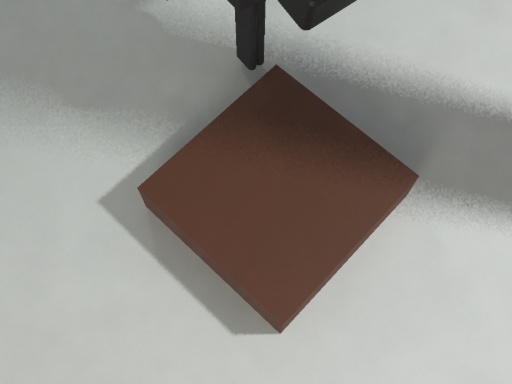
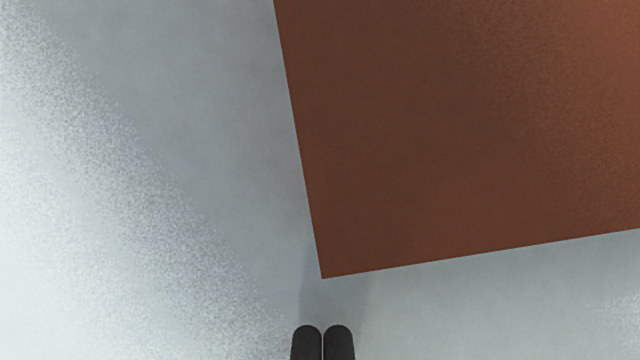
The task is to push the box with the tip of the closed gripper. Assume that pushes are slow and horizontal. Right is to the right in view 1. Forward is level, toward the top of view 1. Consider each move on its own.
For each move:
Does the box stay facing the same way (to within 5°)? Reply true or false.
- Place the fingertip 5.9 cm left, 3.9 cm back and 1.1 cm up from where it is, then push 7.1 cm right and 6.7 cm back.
true
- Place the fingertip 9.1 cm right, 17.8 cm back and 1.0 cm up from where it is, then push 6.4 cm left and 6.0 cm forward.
true
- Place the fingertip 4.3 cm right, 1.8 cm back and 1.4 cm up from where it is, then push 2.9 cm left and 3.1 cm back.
false
